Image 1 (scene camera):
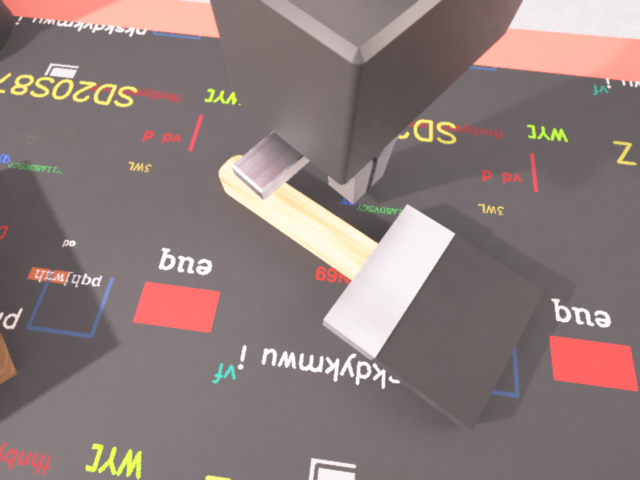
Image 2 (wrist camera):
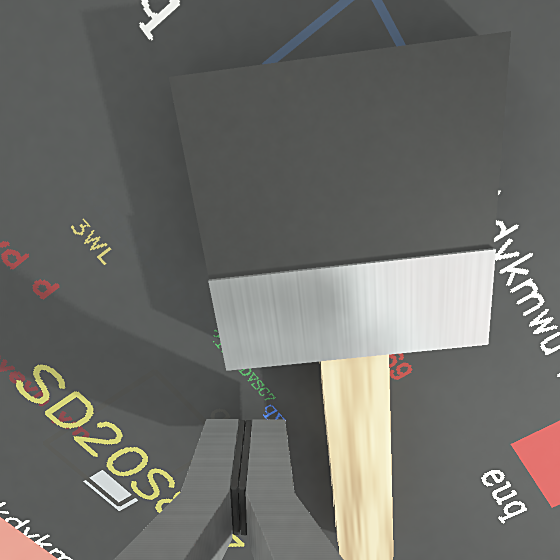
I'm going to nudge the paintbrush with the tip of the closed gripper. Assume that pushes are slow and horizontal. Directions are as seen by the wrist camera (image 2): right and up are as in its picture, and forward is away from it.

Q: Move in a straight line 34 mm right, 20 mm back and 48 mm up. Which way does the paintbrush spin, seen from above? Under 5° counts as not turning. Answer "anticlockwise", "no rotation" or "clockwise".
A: no rotation

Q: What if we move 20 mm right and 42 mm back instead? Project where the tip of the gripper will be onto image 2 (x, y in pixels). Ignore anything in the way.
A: [327, 521]

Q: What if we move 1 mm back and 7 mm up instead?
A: [246, 417]

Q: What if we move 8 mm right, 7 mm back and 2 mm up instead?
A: [271, 442]

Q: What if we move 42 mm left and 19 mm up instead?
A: [108, 379]
